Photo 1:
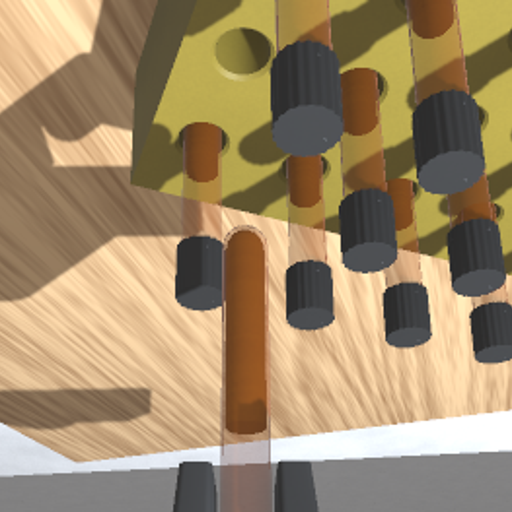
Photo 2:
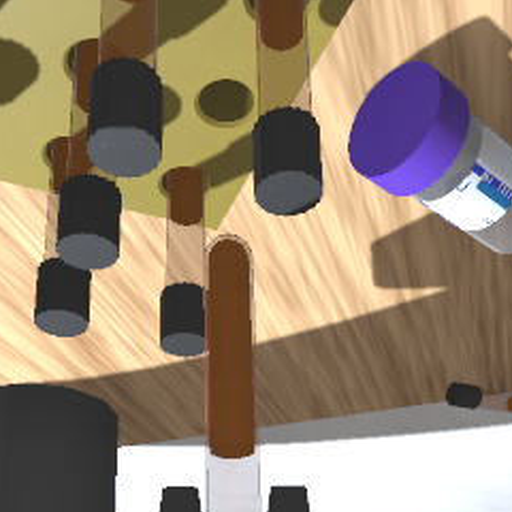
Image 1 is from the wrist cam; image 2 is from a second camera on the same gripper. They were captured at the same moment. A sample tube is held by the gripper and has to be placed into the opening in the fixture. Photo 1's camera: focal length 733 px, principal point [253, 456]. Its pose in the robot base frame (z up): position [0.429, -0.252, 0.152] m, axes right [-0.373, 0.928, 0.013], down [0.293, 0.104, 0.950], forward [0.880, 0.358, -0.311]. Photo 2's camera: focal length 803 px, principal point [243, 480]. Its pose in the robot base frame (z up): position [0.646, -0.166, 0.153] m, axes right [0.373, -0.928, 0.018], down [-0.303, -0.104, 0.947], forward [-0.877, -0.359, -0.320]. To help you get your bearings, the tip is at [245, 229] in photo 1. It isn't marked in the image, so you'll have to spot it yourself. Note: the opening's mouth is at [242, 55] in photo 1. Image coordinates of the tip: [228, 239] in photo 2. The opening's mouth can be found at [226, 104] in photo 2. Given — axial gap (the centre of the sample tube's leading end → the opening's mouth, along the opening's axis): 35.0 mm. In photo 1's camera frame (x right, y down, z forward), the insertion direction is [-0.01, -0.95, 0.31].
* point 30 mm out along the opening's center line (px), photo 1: [244, 185]
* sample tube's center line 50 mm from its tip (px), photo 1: [246, 489]
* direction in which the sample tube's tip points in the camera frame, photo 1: [-0.01, -0.95, 0.30]
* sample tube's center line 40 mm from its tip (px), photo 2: [232, 455]
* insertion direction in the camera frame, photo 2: [-0.02, -0.95, 0.32]
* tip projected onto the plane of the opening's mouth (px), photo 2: [225, 79]
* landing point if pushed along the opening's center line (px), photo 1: [243, 81]
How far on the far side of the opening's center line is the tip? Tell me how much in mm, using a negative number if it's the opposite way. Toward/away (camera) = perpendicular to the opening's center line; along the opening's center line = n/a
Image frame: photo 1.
6.2
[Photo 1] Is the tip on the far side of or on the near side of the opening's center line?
far side
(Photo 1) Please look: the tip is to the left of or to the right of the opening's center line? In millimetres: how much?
0.0 mm
